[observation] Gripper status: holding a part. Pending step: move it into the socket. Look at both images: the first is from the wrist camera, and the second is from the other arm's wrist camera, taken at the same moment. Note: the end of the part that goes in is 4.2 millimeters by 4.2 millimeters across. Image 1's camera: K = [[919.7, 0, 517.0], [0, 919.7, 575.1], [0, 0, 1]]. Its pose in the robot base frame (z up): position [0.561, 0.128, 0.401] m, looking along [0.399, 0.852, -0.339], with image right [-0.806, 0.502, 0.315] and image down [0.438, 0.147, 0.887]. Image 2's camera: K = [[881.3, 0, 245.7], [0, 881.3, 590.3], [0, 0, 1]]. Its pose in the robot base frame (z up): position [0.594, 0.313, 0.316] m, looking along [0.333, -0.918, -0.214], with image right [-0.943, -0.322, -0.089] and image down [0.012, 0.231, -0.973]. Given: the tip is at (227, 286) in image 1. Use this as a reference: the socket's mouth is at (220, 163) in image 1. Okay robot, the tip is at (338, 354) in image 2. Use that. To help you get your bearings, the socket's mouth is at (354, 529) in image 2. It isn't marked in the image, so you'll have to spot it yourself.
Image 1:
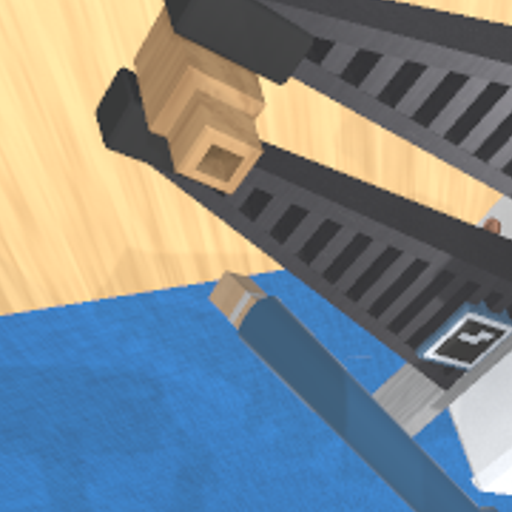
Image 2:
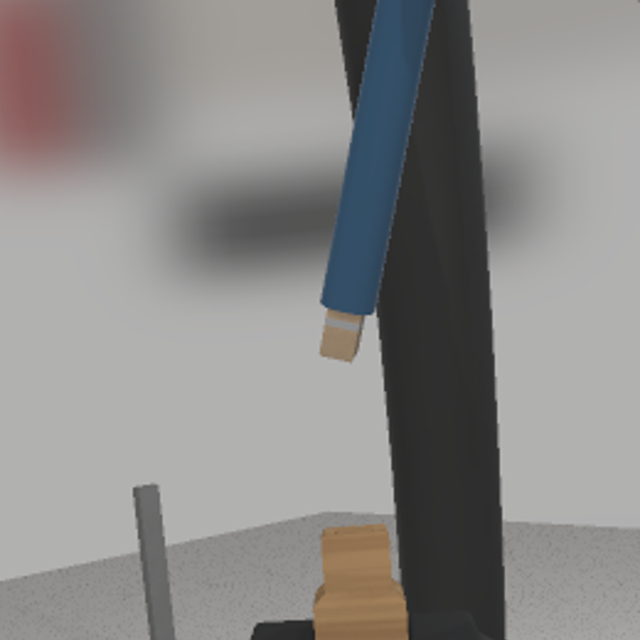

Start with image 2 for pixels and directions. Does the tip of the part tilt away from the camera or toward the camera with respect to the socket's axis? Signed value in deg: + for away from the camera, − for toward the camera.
23

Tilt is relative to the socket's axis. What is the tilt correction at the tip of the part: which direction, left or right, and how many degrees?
Right, 14°

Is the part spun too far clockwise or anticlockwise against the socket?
clockwise

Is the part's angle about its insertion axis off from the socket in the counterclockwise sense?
No.

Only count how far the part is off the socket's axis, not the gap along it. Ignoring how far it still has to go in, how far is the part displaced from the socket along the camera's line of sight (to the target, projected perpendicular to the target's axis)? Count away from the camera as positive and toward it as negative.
+3 mm

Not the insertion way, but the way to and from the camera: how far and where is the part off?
3 mm too far from the camera
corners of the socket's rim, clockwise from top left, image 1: (212, 143), (245, 158), (227, 183), (194, 169)
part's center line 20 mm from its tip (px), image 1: (335, 395)
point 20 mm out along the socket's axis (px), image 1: (250, 280)
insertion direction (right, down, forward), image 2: [0.09, 0.98, 0.20]
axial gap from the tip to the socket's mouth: 0.022 m
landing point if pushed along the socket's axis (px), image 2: (350, 526)
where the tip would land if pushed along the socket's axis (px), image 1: (195, 156)

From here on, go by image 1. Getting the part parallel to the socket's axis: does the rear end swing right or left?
left

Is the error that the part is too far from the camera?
No

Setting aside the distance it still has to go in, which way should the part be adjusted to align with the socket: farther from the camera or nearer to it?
Farther
